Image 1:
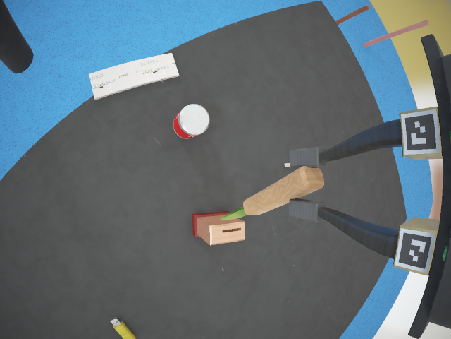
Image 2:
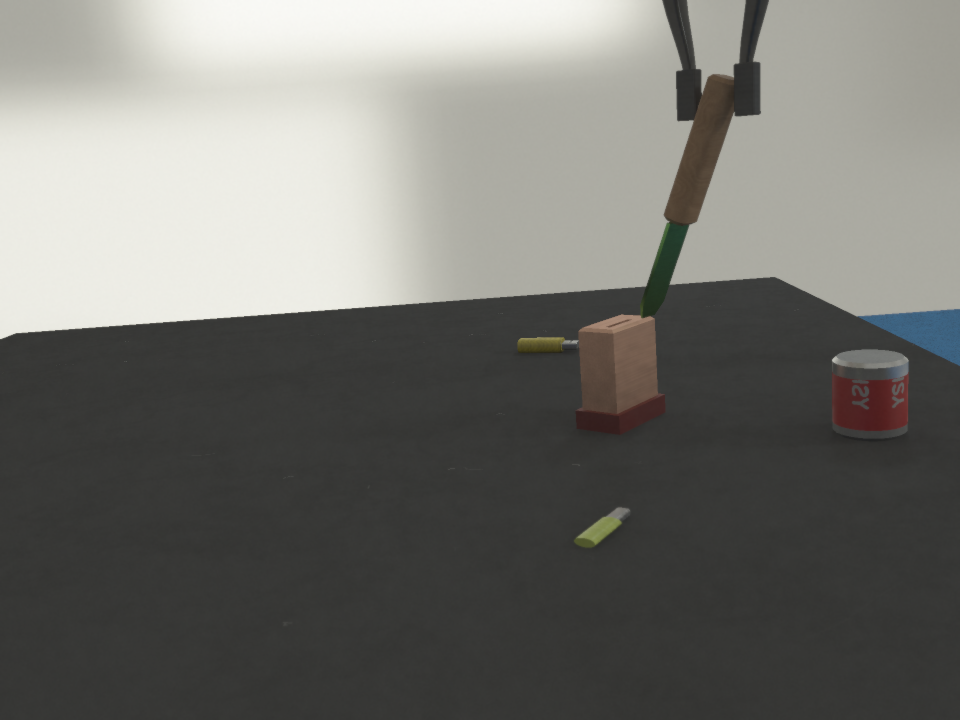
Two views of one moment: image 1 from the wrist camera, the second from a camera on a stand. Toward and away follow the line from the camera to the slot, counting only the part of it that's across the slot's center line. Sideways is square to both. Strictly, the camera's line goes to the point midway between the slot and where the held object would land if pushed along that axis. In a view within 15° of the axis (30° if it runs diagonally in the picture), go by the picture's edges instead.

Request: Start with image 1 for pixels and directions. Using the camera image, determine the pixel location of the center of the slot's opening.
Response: (231, 230)

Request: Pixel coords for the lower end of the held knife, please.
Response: (227, 219)

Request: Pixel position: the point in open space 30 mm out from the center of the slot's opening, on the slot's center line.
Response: (245, 237)

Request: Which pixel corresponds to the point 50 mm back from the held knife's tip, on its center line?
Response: (249, 208)

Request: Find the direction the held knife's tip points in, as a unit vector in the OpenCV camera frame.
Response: [-0.39, 0.37, 0.84]

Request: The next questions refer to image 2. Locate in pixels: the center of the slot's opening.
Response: (618, 323)

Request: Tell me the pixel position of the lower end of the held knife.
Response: (647, 316)

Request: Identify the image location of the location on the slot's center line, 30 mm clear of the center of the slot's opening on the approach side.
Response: (616, 268)

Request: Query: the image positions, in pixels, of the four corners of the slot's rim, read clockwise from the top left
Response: (605, 327), (627, 319), (632, 319), (610, 327)

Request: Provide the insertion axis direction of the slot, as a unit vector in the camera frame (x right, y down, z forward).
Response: [0.08, 0.97, 0.21]

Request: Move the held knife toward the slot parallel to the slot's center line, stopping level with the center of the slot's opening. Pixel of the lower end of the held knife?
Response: (648, 322)

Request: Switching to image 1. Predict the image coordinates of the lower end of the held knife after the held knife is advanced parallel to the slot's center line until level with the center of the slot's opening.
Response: (225, 218)

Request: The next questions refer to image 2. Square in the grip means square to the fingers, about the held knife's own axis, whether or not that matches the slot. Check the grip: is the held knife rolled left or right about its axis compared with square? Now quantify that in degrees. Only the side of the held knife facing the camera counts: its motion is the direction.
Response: Left, 1.1 degrees

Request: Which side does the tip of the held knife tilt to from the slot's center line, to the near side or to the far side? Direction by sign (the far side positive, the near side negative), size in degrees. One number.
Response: 11.1

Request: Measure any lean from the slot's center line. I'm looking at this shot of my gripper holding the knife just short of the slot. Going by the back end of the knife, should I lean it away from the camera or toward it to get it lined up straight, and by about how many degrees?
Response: Away from the camera, 11.1°

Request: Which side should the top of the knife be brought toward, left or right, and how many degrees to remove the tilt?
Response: Left, 19.1°

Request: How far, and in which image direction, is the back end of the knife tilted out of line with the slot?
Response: 19.1° to the right

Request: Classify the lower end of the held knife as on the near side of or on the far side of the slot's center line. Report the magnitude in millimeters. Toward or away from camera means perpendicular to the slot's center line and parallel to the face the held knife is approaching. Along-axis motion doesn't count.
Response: Near side, 1.0 mm

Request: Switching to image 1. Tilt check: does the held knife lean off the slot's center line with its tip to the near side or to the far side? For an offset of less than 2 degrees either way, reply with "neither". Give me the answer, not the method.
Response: Far side
